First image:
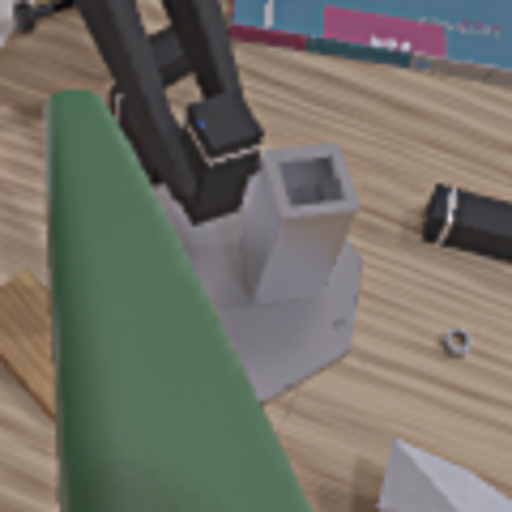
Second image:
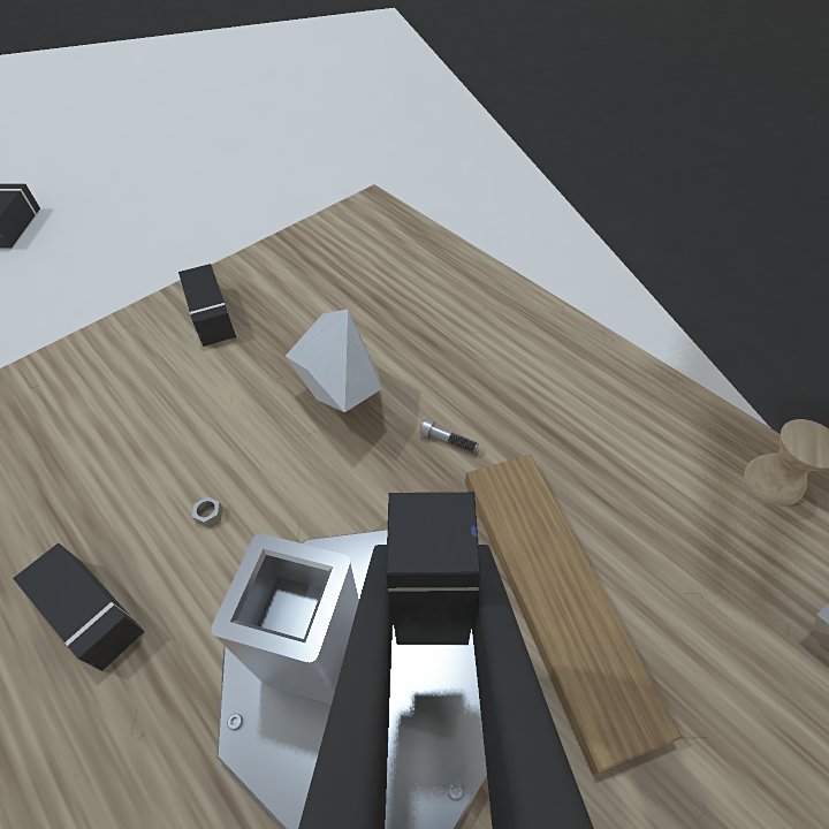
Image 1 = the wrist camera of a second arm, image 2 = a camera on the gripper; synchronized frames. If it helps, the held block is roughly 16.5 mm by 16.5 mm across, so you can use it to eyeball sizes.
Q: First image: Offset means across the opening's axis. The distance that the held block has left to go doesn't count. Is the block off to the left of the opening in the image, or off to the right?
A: It's off to the left.

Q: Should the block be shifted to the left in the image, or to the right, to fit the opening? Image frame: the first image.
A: It should be shifted to the right.

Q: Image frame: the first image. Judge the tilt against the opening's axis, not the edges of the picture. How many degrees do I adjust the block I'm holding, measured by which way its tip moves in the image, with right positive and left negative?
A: 2°

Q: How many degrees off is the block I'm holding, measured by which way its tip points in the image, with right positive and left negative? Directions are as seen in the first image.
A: -2°

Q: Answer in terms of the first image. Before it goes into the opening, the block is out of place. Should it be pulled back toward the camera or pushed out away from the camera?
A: Pushed out

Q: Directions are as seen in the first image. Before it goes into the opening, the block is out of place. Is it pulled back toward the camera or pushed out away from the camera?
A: Pulled back

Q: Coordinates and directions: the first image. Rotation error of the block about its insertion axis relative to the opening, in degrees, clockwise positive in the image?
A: -15
